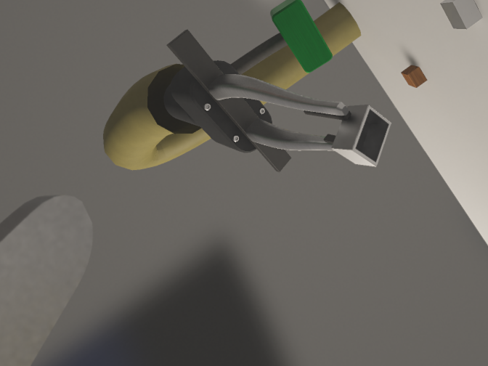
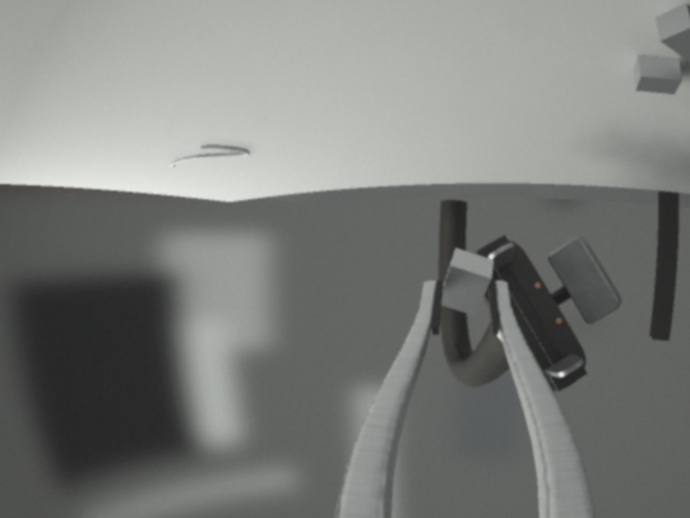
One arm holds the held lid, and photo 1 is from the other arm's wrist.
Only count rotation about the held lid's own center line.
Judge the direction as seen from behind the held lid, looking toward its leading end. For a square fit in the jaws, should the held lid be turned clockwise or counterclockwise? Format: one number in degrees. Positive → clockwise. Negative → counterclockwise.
-17
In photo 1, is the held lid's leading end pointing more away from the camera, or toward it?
toward
